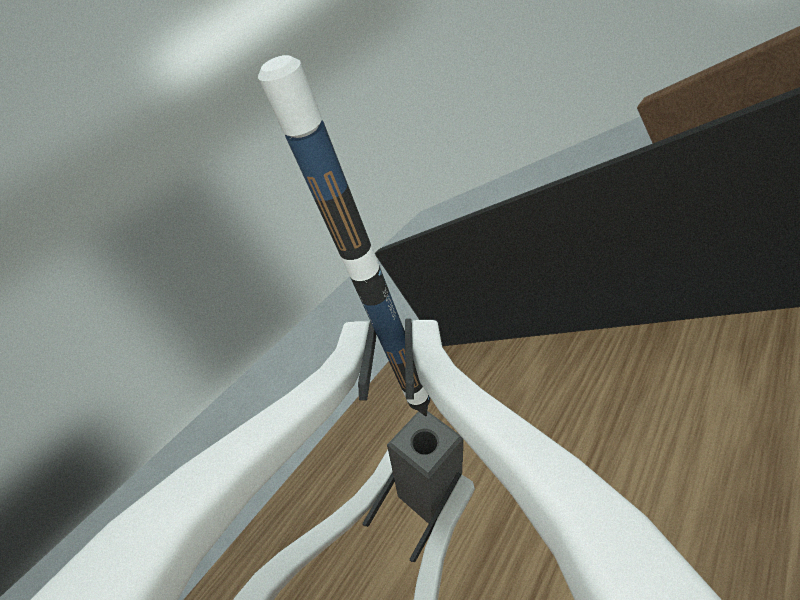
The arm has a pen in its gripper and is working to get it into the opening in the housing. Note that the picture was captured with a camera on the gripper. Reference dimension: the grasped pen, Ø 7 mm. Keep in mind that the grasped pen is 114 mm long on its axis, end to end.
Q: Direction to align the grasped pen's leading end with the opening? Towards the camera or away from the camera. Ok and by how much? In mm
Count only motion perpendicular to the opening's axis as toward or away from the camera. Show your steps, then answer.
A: Leading end at [425, 415], opening at [424, 441]
Gap along the axis ≈ 20.2 mm
Pushed straight in, it lands at [427, 443]
Its miss has a component of 2.2 px towards the camera
Scale that way ≈ 2.67 px/mm
Offset = 2.2 / 2.67 = 0.8 mm
Answer: away, 0.8 mm

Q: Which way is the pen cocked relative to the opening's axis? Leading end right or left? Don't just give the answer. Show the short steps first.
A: Leading end at [425, 415]
50 mm back along its center line: [384, 318]
If it were straight, that would be at [418, 314]
The difference has a component of 33.8 px left
At about 4.06 px/mm, that's 33.8 / 4.06 = 8.3 mm
Its back end leans asin(8.3 / 50) = 10° that way, so its leading end points right
Answer: right

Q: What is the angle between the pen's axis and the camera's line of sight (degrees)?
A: 30 deg

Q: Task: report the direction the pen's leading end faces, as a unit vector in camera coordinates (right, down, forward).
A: [0.24, 0.65, 0.72]
